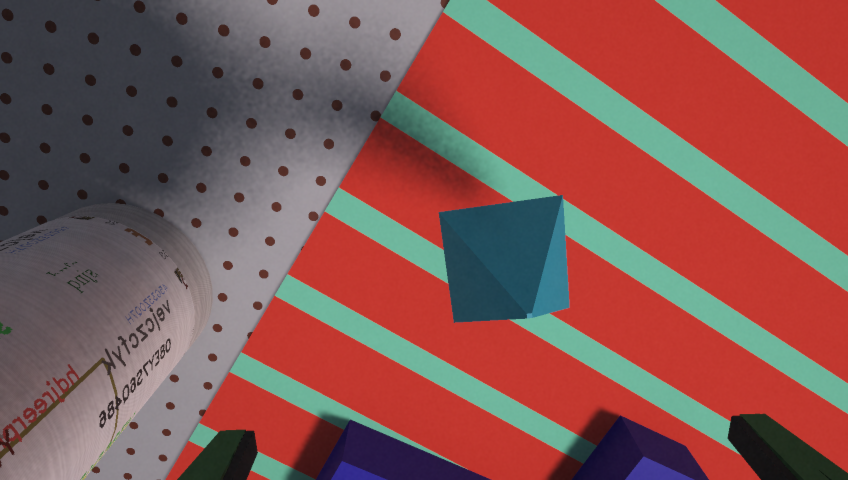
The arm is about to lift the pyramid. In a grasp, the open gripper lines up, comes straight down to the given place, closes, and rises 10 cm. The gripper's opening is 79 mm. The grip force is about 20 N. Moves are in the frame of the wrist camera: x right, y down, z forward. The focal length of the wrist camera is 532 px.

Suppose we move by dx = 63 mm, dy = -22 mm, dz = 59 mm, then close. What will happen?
A finger hits the pyramid on the way in.
